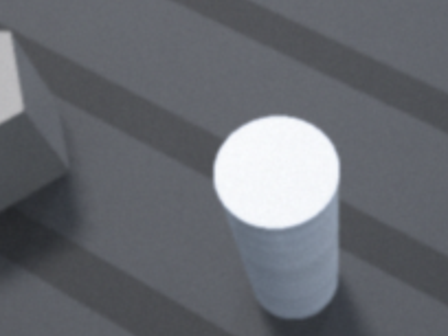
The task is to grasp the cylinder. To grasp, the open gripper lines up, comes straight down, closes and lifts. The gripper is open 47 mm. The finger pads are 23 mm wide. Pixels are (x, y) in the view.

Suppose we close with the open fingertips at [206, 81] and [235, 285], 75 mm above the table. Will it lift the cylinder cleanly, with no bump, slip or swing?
No.
